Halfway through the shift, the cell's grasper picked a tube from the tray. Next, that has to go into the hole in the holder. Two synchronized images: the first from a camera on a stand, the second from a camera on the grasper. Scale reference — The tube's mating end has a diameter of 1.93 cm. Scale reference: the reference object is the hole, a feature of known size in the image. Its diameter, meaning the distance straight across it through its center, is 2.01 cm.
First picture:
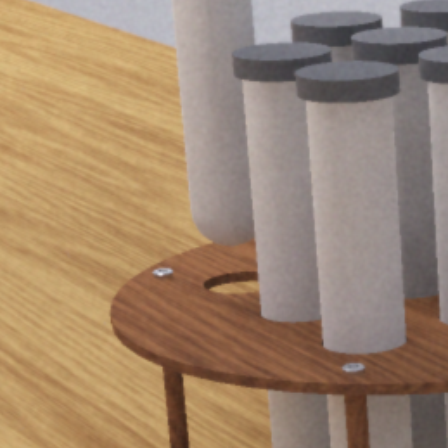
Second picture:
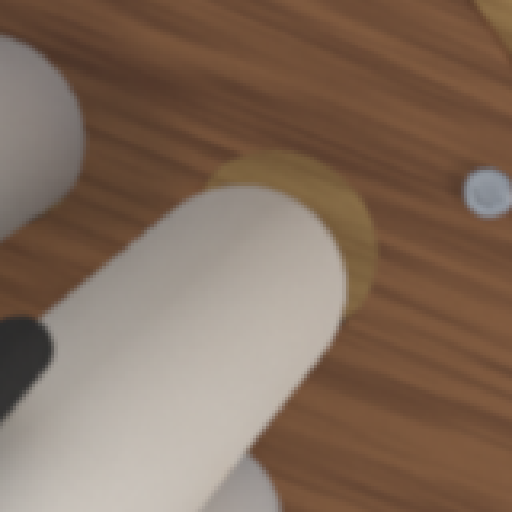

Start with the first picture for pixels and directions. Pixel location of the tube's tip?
(232, 244)
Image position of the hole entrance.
(242, 282)
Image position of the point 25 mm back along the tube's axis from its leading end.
(224, 147)
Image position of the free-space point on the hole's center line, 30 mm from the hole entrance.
(233, 167)
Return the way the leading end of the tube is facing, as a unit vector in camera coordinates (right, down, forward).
[0.02, 0.94, 0.35]
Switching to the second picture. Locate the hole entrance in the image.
(280, 247)
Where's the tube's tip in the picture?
(268, 262)
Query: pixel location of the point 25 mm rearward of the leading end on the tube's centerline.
(197, 334)
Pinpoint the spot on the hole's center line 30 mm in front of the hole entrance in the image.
(199, 329)
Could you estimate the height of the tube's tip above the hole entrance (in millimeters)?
10.1
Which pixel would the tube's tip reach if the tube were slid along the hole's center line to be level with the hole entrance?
(292, 237)
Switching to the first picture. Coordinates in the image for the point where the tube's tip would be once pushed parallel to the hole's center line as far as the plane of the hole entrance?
(235, 282)
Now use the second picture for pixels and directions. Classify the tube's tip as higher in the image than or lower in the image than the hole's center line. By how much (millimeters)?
1.1 mm higher
